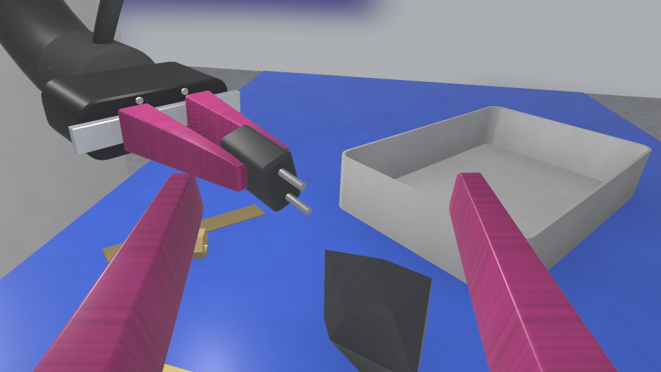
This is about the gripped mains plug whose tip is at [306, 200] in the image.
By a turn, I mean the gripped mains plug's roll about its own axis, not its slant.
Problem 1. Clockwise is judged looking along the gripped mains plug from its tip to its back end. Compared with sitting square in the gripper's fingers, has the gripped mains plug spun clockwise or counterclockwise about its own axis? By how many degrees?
19° counterclockwise
